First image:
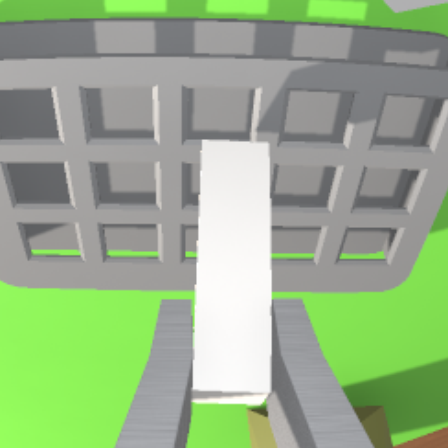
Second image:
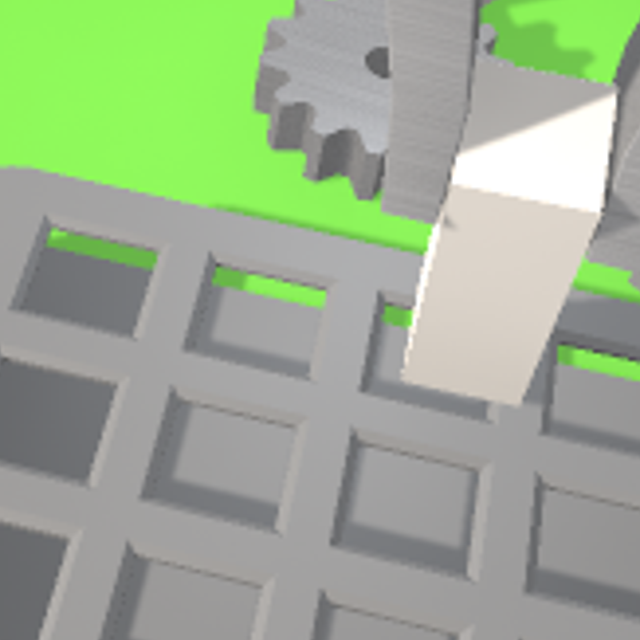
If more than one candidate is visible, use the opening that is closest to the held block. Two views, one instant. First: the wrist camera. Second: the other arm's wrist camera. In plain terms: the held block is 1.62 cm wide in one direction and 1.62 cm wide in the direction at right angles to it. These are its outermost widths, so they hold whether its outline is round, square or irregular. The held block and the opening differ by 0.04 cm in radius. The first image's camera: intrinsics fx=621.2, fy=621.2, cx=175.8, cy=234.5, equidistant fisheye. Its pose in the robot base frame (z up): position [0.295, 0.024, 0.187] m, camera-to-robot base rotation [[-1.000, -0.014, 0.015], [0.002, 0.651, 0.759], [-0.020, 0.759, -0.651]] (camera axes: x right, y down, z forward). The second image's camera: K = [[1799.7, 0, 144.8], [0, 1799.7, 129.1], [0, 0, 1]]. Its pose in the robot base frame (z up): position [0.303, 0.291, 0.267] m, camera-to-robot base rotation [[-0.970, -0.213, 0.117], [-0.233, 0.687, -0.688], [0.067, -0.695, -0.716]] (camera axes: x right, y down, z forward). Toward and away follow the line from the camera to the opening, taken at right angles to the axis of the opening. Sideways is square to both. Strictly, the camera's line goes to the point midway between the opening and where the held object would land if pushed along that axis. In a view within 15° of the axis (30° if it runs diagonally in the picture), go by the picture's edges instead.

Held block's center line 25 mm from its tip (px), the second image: (493, 265)
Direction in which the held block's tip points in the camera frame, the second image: [0.03, 0.48, 0.88]

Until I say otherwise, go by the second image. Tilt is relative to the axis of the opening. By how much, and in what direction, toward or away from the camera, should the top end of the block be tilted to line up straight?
16° away from the camera
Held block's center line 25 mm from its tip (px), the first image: (232, 249)
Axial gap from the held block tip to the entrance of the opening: 10.5 mm
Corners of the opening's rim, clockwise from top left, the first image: (187, 90), (255, 91), (250, 142), (187, 141)
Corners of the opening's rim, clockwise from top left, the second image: (387, 297), (500, 323), (488, 414), (370, 387)
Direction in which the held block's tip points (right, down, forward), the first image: [0.05, -0.91, 0.41]
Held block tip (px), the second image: (468, 340)
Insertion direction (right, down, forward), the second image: [-0.07, 0.70, 0.72]
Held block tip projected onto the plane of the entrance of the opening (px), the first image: (231, 131)
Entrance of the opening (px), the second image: (436, 354)
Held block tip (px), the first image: (233, 158)

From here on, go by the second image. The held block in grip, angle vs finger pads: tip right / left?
Right
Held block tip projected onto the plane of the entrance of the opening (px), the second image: (454, 385)
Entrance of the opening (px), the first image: (220, 117)

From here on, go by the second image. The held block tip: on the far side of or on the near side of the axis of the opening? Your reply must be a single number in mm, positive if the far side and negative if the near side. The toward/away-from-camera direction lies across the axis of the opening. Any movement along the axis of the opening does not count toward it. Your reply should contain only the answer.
-4.4

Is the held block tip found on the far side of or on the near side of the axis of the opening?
Near side

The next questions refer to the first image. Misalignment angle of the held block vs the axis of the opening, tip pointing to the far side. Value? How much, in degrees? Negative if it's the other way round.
-16

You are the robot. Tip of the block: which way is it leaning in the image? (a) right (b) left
a

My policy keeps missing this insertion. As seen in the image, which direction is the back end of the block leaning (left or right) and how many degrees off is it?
Left, 3 degrees
